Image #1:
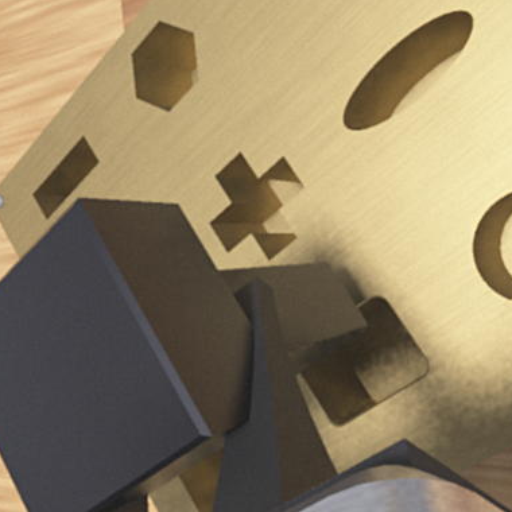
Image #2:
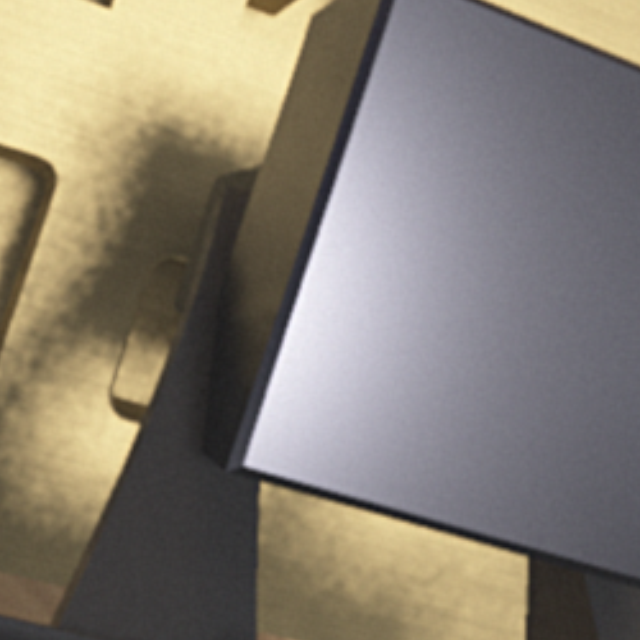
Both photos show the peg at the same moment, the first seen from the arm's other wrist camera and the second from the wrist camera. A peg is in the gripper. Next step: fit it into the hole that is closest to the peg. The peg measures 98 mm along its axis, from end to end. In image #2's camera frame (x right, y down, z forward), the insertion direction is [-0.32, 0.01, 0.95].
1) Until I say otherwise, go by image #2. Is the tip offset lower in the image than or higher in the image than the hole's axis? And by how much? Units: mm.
15 mm higher
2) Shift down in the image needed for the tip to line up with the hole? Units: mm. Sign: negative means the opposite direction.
15
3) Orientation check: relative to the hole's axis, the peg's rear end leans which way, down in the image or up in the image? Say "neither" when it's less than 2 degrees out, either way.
neither
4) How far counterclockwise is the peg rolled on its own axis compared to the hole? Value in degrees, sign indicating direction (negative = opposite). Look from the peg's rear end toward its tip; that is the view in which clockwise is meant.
-1
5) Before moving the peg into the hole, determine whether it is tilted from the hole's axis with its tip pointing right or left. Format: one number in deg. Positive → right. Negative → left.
0
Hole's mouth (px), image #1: [356, 362]
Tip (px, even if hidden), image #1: [305, 323]
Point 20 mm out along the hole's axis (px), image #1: [329, 373]
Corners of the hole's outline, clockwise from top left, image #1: [288, 356], [379, 291], [432, 369], [334, 429]
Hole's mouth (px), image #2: [238, 363]
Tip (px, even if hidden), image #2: [290, 273]
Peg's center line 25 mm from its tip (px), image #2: [332, 276]
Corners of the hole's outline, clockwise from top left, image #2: [157, 252], [362, 317], [316, 469], [105, 411]
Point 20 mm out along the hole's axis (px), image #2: [263, 374]
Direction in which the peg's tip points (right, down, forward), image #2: [-0.33, 0.01, 0.94]
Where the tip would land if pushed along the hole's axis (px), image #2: [269, 271]
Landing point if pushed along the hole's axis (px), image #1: [328, 317]
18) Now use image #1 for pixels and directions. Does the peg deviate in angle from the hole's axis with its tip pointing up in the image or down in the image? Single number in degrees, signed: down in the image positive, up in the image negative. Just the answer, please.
0
